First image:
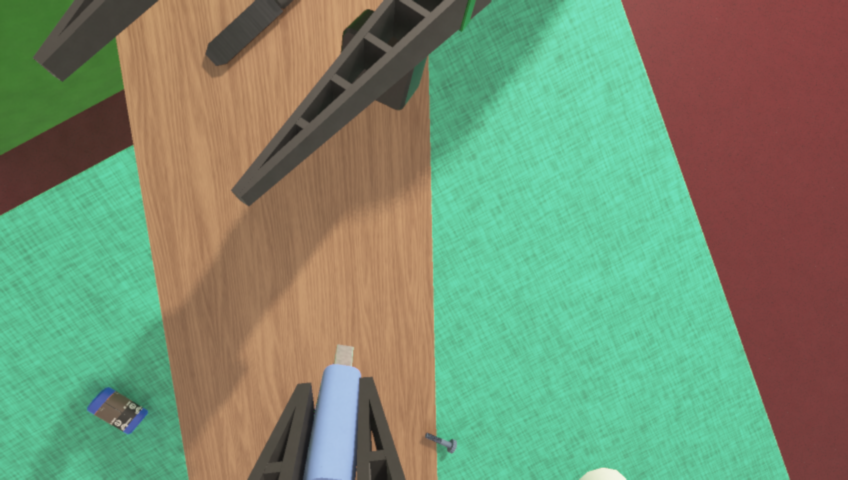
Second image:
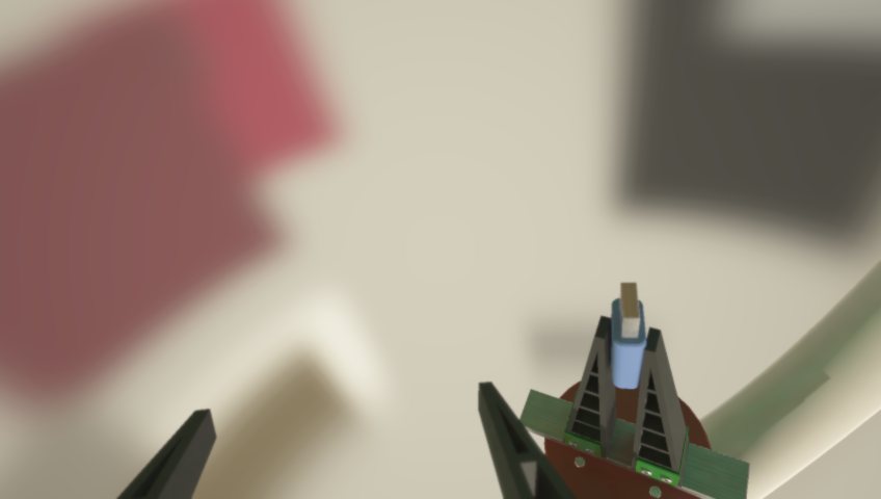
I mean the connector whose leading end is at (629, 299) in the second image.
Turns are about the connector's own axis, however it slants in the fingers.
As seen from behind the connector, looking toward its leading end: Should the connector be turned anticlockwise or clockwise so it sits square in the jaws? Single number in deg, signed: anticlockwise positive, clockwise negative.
15.8
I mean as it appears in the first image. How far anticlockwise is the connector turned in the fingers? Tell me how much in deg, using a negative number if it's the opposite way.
-15.8
